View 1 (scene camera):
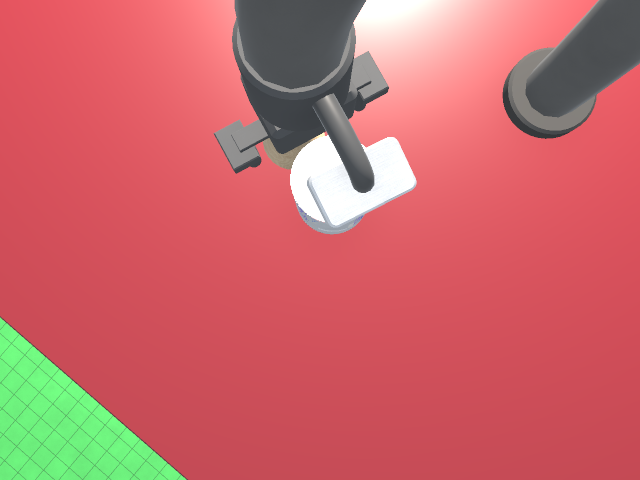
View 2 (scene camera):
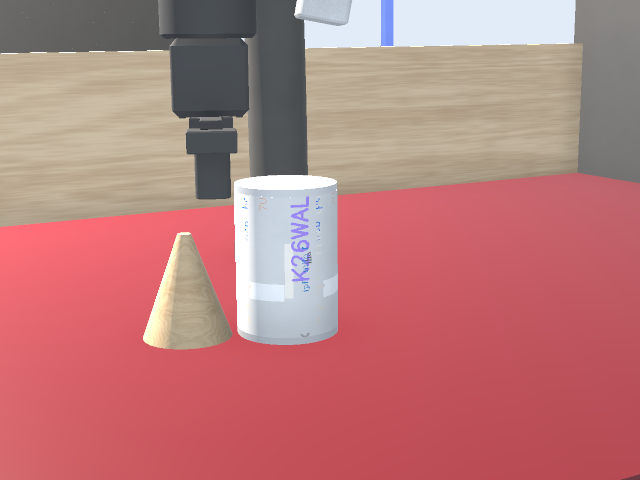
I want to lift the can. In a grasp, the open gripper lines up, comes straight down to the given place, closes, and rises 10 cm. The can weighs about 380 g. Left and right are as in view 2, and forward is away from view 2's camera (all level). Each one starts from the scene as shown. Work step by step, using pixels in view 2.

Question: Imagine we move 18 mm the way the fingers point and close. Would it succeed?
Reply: Open fingertips: [213, 201] and [214, 222]
Their height above the table: 90 mm
Way in: clear.
Between the pads: nothing. They close 3 mm to the side of it.
Answer: No

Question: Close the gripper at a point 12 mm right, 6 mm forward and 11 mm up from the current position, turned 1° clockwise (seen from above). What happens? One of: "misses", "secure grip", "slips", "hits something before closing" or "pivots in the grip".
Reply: Open fingertips: [229, 162] and [230, 178]
Their height above the table: 119 mm
Way in: clear.
Between the pads: nothing. They close 9 mm short of it.
Answer: misses

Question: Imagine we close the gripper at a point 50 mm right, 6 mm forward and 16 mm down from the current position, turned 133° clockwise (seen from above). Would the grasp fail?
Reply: Open fingertips: [239, 200] and [333, 212]
Their height above the table: 93 mm
Way in: clear.
The fingers overlap it by 17 mm from their tips.
Width at the pads: 73 mm
Once gripped, the pads press on it head-on.
Weight: about 380 g
Center of mass: [286, 257], 2 mm horizontally from the middle of where it's gripped
The pads can hold that.
Answer: No
